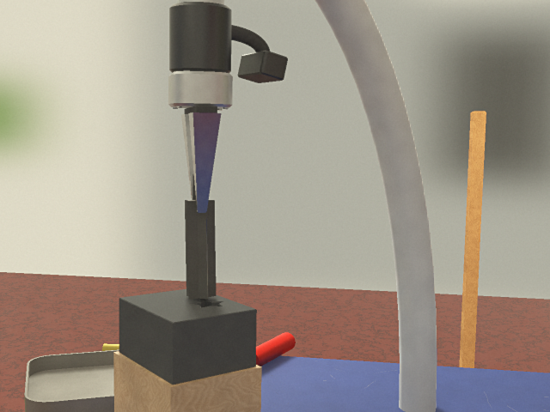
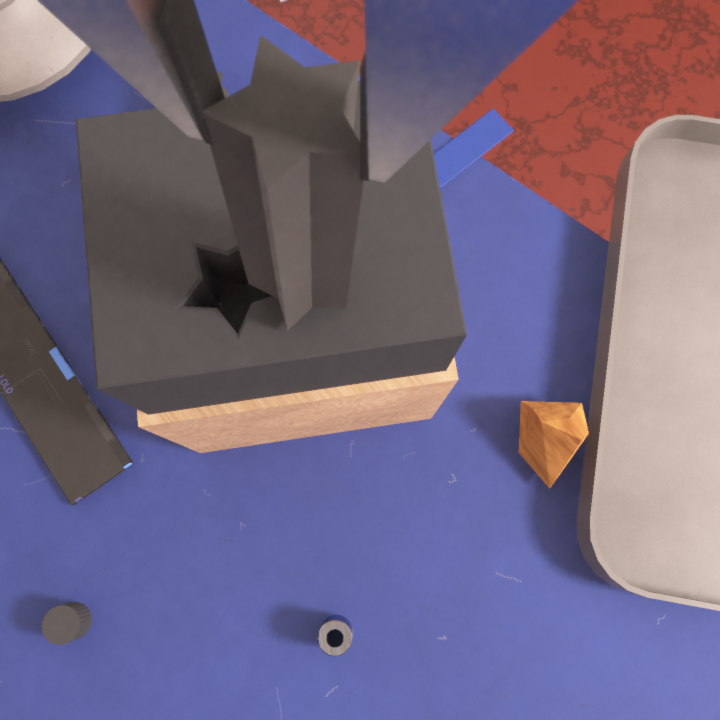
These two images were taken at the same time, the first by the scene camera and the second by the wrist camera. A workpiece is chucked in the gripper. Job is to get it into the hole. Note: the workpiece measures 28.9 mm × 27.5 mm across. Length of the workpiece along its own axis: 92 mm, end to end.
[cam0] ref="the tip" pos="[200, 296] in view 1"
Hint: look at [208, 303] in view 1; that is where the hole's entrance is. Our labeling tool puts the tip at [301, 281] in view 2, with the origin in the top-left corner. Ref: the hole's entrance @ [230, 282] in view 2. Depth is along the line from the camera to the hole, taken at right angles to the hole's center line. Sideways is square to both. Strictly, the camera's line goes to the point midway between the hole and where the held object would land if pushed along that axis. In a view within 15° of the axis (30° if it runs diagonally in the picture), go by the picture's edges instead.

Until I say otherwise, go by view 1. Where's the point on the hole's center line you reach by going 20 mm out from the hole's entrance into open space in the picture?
[208, 282]
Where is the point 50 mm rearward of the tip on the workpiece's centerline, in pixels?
[199, 244]
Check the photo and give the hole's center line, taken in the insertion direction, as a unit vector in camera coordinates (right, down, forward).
[-0.02, 0.99, 0.10]
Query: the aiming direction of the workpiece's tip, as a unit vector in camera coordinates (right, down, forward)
[0.01, 1.00, 0.05]
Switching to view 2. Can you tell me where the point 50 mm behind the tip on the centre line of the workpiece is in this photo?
[297, 211]
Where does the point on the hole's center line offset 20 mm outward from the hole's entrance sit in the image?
[218, 258]
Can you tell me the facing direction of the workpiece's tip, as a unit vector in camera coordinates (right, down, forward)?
[-0.06, 0.21, 0.98]
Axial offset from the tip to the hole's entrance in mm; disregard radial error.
2 mm
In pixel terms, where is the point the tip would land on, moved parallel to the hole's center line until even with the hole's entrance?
[302, 283]
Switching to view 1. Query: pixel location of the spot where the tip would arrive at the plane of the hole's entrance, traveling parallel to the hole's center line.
[200, 298]
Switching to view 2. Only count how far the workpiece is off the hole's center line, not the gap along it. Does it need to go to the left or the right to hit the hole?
left
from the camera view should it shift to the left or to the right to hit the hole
to the left
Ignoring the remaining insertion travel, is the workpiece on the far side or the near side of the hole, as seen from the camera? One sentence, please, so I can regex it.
It is on the near side.
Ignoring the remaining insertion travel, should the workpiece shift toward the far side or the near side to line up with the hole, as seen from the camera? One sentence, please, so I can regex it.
It should shift toward the far side.
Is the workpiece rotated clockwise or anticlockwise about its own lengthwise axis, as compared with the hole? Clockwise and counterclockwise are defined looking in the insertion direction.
Clockwise
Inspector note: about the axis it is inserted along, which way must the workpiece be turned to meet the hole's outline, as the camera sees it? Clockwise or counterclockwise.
counterclockwise
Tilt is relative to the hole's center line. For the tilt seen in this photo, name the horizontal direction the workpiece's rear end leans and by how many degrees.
Right, 3°
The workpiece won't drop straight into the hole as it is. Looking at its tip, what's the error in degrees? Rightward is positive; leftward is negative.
-3°
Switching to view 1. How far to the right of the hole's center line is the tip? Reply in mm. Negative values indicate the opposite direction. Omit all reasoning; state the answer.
-8
